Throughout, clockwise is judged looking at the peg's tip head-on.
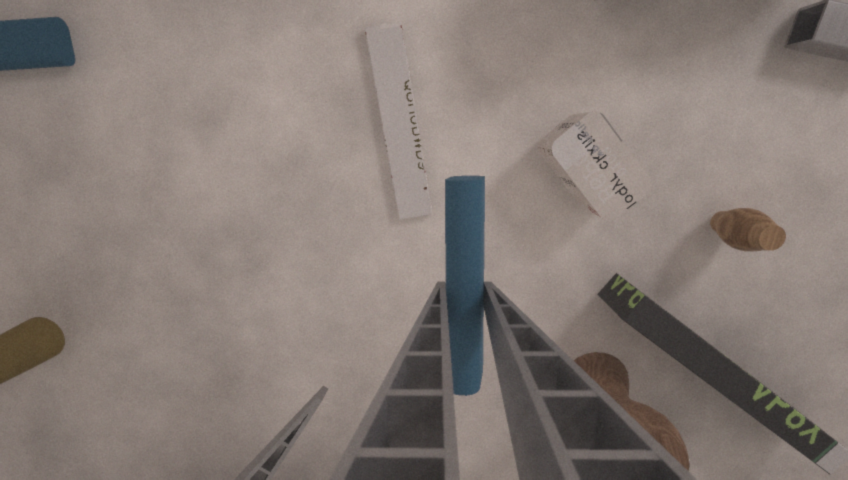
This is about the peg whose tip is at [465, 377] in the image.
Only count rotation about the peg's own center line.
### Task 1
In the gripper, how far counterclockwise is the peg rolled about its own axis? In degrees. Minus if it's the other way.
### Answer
10

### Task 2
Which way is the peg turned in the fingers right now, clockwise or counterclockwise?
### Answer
counterclockwise
